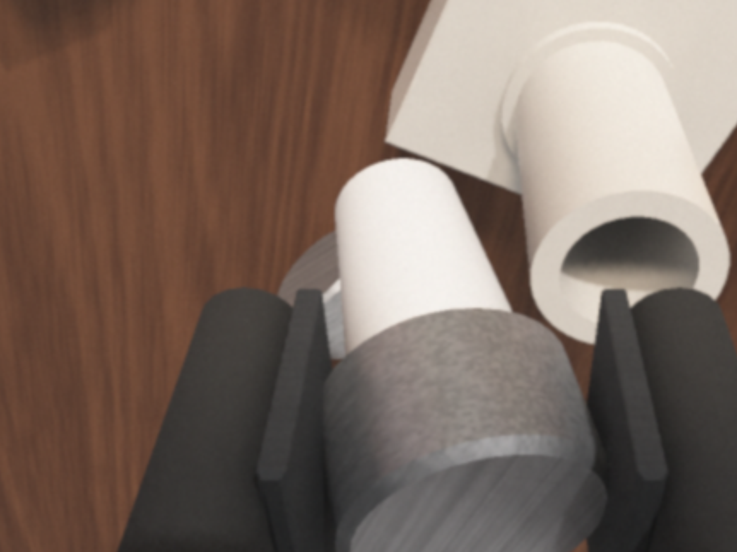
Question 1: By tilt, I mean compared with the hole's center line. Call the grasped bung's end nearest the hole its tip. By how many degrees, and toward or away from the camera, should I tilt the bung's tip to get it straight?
8 degrees, away from the camera.

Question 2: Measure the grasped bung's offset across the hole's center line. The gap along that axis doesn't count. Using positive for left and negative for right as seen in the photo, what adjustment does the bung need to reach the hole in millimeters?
-26 mm

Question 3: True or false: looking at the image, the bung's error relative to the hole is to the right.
False

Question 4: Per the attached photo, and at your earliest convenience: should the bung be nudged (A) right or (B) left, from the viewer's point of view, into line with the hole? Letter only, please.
A

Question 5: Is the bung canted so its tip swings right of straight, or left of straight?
Left

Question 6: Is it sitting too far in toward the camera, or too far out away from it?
Too far in toward the camera
